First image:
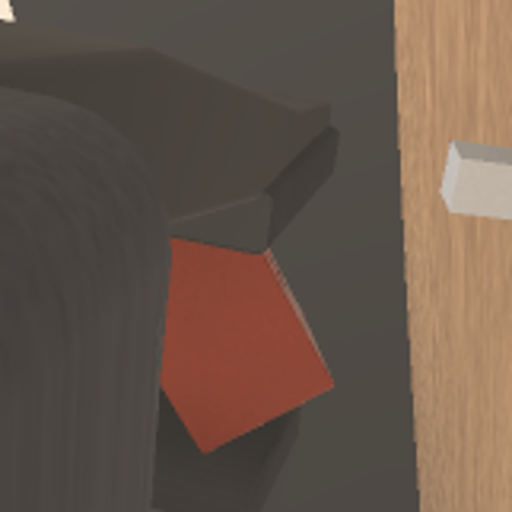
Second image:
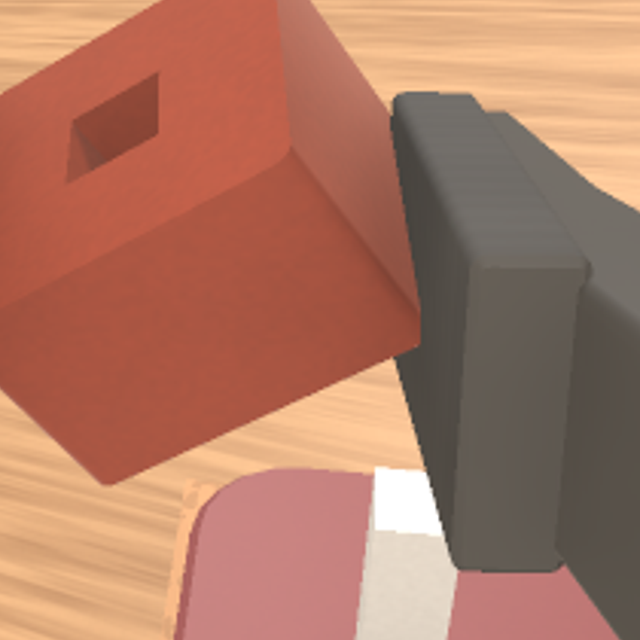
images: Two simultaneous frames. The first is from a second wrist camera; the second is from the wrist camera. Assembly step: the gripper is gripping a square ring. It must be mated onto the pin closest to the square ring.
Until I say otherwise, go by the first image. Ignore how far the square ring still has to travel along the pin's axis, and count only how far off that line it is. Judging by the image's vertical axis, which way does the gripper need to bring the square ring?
Up
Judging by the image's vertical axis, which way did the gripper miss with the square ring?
Down
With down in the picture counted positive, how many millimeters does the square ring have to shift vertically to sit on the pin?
-13 mm
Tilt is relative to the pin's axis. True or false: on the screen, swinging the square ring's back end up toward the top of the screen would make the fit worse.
False
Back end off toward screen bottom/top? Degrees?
Toward screen bottom, 34°
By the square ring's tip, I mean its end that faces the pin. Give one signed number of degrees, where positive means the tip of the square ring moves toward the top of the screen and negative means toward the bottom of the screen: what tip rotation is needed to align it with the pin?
-34
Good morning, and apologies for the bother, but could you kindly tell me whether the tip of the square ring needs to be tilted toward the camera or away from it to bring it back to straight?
Away
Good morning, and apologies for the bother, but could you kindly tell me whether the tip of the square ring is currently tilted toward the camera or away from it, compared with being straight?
Toward
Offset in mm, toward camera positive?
-5 mm
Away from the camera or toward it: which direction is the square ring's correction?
Toward the camera.
